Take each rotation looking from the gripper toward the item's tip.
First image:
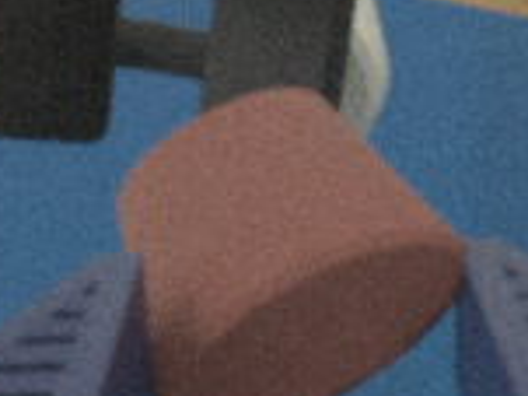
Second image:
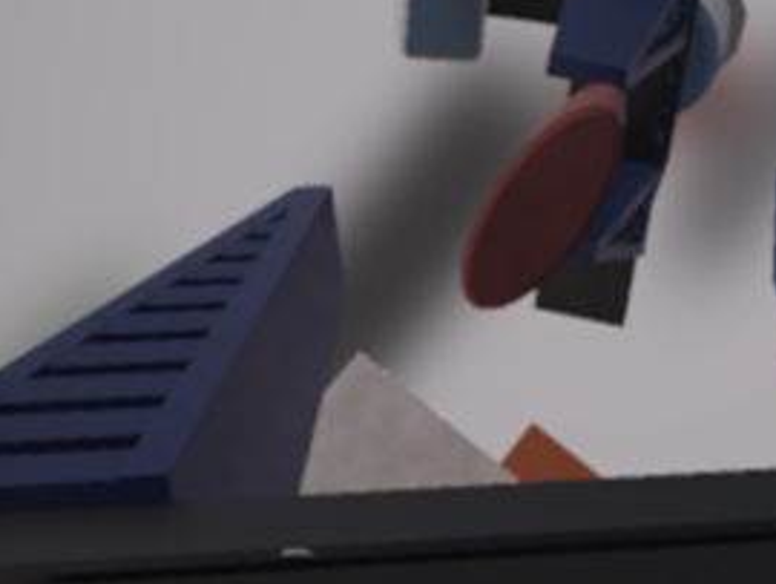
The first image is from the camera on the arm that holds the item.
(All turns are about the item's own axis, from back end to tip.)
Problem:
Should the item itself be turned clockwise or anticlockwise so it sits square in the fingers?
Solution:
Clockwise
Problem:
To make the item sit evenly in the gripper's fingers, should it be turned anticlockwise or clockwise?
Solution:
Clockwise
